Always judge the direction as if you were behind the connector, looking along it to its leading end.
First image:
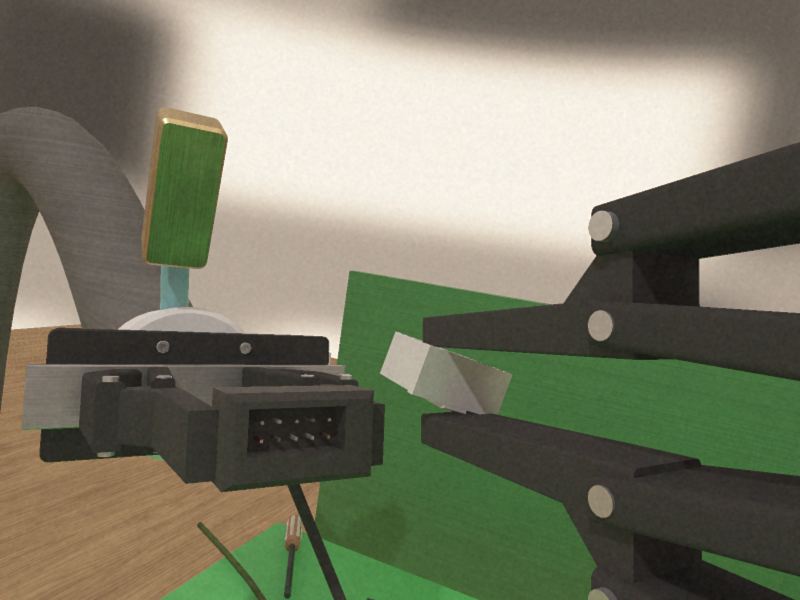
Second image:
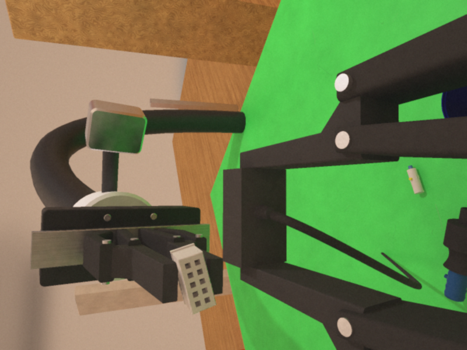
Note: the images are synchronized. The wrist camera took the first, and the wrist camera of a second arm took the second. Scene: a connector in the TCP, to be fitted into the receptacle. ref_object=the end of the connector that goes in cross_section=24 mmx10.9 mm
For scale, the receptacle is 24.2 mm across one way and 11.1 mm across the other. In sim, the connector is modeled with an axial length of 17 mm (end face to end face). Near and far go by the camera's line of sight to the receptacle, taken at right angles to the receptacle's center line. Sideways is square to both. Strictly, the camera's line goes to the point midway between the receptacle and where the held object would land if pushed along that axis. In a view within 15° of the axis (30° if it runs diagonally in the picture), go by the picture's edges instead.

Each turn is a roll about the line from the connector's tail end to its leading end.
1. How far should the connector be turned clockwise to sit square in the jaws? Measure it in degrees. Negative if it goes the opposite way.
-16.3
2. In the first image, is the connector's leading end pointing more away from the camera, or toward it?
Away
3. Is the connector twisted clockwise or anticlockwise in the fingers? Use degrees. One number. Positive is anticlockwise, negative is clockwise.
-16.3
